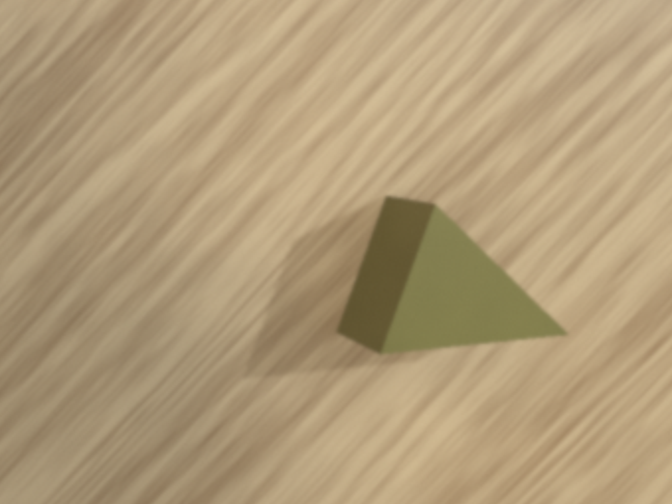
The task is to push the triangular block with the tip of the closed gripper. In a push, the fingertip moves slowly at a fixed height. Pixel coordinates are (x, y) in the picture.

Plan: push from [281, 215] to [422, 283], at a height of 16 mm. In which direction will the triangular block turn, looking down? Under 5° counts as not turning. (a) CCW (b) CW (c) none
c
